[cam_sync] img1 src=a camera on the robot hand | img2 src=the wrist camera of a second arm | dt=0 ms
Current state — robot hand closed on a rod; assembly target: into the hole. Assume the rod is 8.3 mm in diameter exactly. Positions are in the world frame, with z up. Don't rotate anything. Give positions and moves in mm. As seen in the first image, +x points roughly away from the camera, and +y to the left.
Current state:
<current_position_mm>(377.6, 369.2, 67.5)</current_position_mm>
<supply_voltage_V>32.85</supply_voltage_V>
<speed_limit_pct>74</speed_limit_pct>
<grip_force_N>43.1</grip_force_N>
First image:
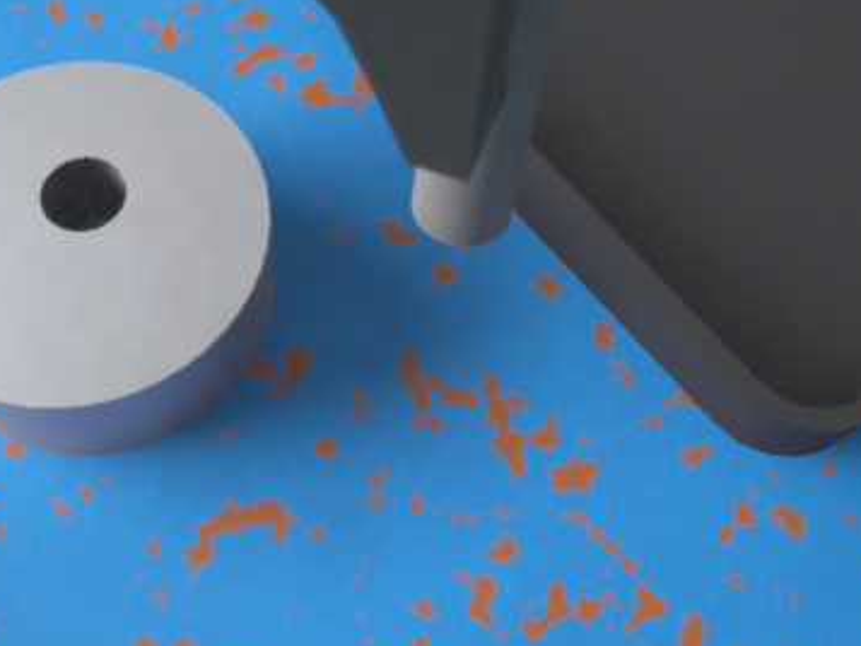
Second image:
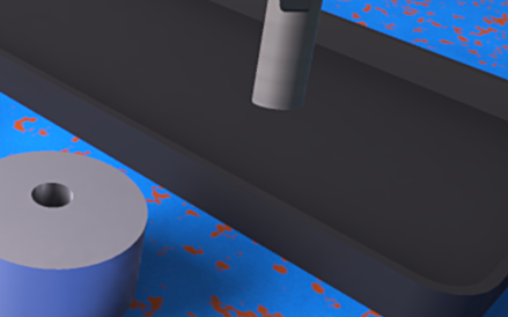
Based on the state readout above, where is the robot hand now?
(377.6, 369.2, 67.5)
